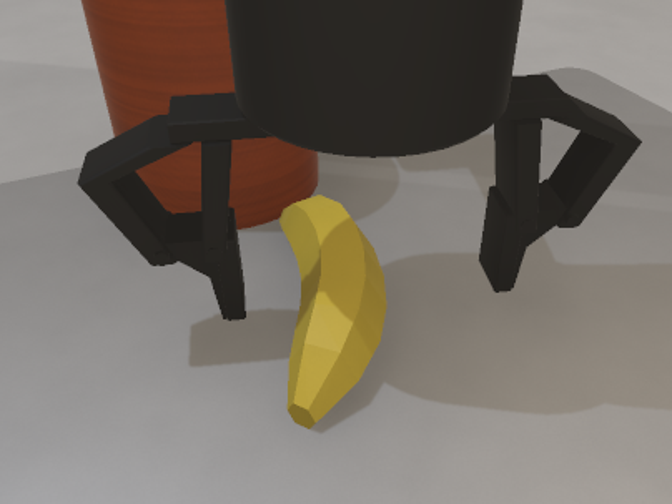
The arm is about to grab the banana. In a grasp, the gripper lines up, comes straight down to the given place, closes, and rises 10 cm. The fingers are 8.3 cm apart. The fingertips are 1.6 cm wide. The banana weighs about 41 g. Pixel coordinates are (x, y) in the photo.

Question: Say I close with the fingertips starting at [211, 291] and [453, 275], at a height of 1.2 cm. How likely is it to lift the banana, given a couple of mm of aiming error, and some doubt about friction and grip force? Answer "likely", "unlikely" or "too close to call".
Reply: too close to call
